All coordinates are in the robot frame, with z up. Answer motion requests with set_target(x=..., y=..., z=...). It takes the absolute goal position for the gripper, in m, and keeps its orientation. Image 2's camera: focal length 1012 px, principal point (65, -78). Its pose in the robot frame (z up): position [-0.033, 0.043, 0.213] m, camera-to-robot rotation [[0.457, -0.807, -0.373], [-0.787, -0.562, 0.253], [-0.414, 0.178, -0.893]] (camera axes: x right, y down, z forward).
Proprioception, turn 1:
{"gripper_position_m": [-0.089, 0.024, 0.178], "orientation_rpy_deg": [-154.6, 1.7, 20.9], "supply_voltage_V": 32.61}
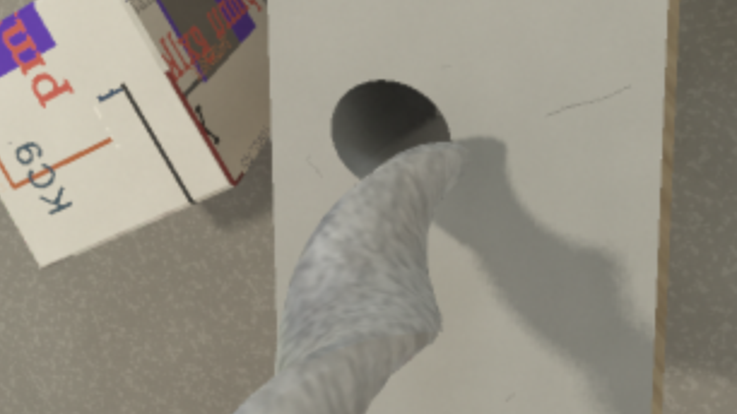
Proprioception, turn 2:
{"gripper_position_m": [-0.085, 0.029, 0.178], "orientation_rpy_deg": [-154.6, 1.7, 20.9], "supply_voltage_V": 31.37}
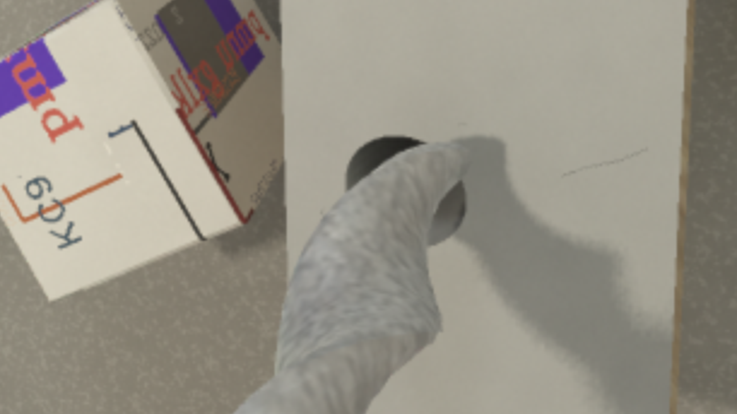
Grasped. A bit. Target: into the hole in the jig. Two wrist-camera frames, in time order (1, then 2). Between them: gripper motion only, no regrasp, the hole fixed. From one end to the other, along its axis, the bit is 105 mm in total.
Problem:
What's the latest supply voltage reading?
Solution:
31.37 V
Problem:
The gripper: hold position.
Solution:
set_target(x=-0.085, y=0.029, z=0.178)
